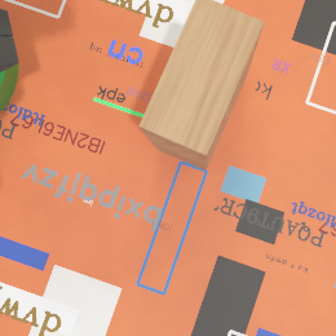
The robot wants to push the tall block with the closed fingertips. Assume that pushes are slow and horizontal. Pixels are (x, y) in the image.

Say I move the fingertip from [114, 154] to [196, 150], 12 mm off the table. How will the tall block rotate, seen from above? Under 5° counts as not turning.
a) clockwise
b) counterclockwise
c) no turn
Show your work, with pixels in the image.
In the image, it goes mostly right.
The center of mass is at [202, 96]. Projected to the push's height, it's at [202, 109].
The push's line passes below the center of mass.
Pushing right, below the center of mass, turns it counterclockwise.
Answer: b
